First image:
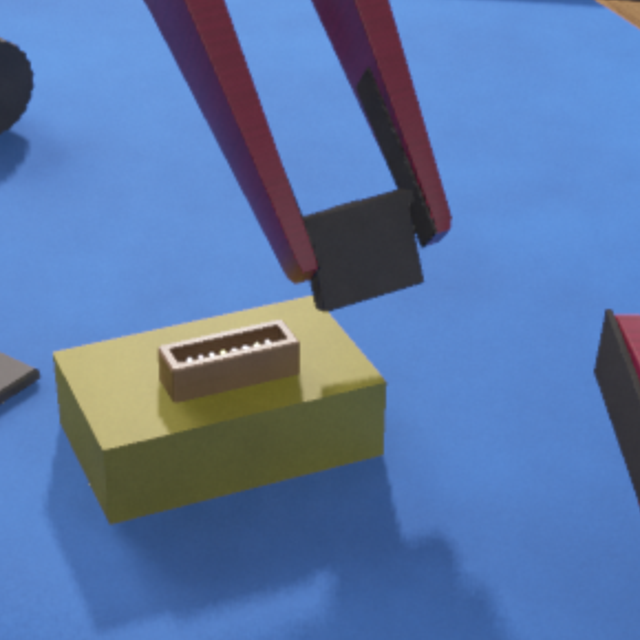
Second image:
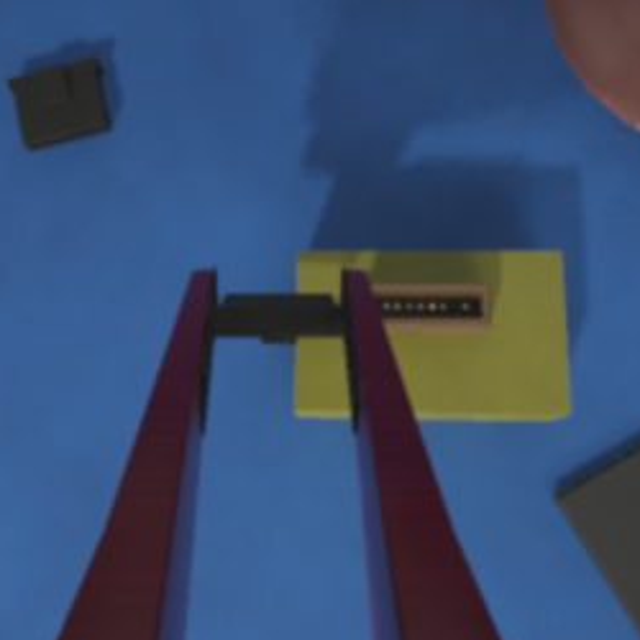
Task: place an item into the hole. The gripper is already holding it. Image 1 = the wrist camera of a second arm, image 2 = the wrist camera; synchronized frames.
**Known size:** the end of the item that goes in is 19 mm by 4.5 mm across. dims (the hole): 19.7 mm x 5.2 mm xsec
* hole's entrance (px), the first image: (228, 343)
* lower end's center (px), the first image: (370, 296)
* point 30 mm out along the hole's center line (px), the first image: (224, 180)
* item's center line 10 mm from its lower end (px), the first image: (358, 239)
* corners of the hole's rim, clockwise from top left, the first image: (167, 348), (277, 323), (289, 339), (177, 364)
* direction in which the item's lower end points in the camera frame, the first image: [0.22, 0.94, 0.25]
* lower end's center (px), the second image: (278, 305)
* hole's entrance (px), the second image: (426, 304)
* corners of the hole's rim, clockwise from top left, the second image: (371, 290), (482, 290), (483, 319), (371, 318)
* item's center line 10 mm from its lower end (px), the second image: (278, 315)
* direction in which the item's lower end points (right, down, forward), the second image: [0.00, -0.17, 0.99]
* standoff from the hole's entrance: 2 mm
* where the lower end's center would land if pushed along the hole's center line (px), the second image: (279, 308)
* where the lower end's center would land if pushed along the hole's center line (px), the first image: (369, 308)
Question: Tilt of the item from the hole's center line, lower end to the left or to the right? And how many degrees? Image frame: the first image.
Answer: right, 12.6°
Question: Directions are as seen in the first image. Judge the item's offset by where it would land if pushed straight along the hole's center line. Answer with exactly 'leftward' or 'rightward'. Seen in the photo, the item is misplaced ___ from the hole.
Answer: rightward
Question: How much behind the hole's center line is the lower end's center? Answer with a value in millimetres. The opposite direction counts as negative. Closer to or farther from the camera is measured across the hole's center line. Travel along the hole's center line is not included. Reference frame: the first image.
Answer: 11
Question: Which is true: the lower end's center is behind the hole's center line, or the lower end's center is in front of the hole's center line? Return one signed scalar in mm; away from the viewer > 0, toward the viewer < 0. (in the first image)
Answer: 11
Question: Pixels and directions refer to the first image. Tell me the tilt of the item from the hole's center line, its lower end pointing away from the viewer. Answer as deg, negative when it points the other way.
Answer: -18.9
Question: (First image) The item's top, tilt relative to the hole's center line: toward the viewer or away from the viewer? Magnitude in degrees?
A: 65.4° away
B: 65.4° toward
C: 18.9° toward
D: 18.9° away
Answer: D
